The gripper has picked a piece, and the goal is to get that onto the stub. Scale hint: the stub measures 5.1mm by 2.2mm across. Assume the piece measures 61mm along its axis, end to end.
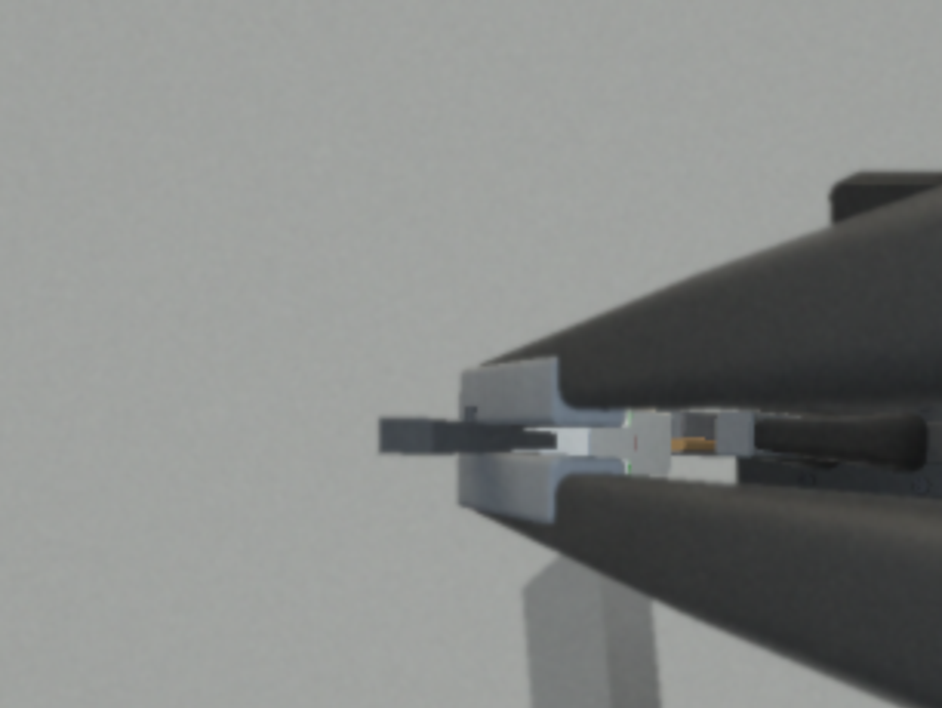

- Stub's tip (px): (671, 444)
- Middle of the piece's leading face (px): (635, 443)
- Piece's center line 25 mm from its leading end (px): (558, 440)
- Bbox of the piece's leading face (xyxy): [598, 411, 672, 476]
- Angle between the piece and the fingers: 51°
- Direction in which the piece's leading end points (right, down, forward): [0.56, 0.00, 0.83]
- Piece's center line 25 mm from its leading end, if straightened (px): (558, 441)
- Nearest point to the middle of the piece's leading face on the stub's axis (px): (602, 442)
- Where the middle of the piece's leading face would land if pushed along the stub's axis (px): (701, 445)
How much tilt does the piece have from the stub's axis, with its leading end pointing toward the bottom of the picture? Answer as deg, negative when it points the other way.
0
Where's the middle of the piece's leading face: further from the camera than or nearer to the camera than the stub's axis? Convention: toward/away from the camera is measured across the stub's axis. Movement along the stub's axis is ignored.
Nearer
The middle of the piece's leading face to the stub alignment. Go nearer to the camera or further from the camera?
Further
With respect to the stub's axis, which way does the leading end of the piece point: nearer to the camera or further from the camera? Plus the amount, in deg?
0°
